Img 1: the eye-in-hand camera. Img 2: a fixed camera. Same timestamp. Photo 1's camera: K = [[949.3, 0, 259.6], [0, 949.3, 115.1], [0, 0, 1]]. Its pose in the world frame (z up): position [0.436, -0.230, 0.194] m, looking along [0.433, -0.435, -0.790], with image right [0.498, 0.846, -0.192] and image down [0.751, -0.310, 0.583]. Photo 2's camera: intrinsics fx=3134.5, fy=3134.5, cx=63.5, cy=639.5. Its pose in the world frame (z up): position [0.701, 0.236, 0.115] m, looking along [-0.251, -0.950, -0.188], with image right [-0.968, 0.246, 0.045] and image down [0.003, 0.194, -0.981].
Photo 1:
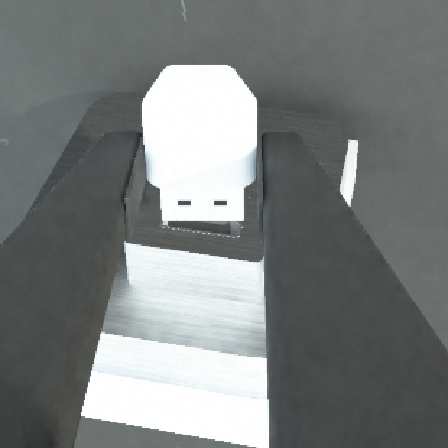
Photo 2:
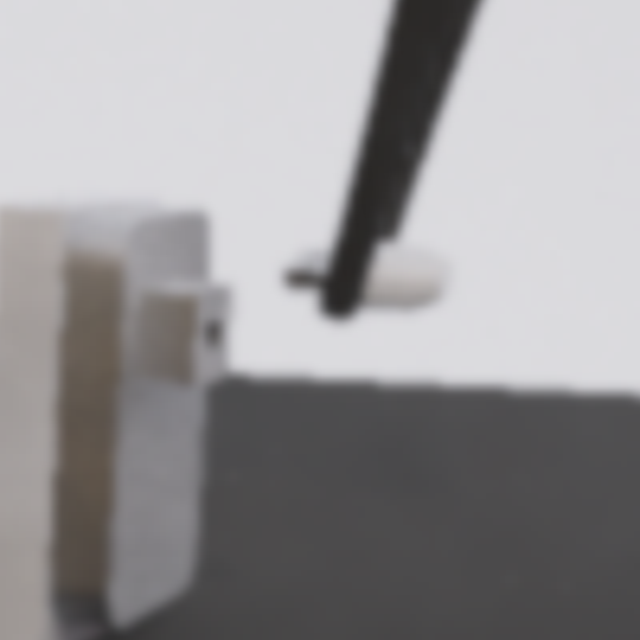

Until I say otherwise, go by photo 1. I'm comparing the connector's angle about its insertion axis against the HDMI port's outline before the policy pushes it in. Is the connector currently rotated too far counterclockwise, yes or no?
Yes.
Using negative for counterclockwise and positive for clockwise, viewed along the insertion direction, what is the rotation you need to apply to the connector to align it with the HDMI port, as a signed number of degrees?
+12°
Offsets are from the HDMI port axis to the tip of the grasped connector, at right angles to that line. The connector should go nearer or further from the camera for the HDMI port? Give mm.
Further, 14 mm.
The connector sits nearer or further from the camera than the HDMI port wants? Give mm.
Nearer, 14 mm.
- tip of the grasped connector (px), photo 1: [203, 212]
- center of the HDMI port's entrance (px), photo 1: [202, 221]
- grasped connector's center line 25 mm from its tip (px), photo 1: [199, 95]
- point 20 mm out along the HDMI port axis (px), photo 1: [199, 141]
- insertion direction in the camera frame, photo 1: [-0.01, 0.80, 0.60]
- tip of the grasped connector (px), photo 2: [291, 270]
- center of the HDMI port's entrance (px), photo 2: [214, 334]
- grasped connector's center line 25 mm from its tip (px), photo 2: [424, 279]
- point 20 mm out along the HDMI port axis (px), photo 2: [318, 341]
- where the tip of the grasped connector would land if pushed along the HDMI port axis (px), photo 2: [213, 265]
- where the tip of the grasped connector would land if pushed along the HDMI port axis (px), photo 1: [205, 272]
